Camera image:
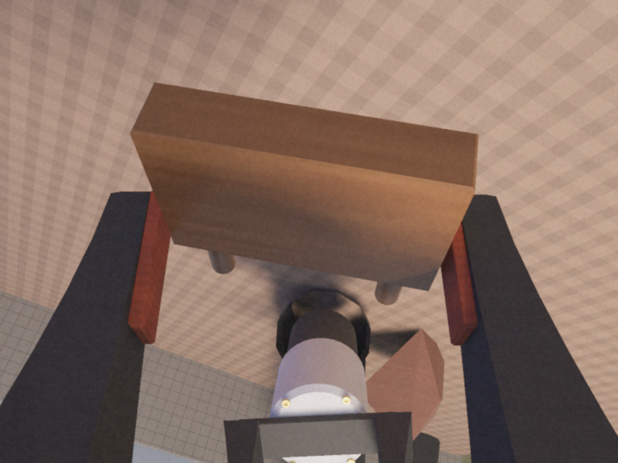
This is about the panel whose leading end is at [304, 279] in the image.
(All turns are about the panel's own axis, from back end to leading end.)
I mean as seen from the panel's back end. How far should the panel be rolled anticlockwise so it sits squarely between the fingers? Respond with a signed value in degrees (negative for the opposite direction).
11
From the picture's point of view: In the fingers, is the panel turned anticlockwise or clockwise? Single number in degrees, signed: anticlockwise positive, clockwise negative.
-11
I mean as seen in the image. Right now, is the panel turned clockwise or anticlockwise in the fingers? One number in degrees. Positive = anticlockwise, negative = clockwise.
-11
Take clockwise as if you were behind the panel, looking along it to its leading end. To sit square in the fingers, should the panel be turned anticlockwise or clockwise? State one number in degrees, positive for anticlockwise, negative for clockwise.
11
